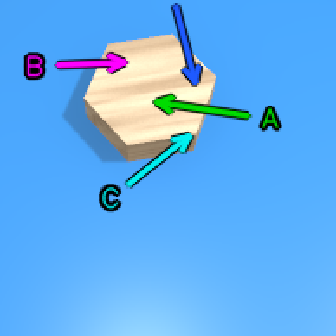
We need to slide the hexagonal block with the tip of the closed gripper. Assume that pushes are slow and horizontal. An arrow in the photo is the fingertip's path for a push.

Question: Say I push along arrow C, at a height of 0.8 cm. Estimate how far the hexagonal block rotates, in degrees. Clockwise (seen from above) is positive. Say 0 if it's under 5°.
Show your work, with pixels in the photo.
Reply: The push goes from (129, 183) to (188, 136).
In the photo, it goes mostly right.
The center of mass is at (150, 97).
The push's line passes below the center of mass.
Pushing right, below the center of mass, turns it counterclockwise.
Answer: -36
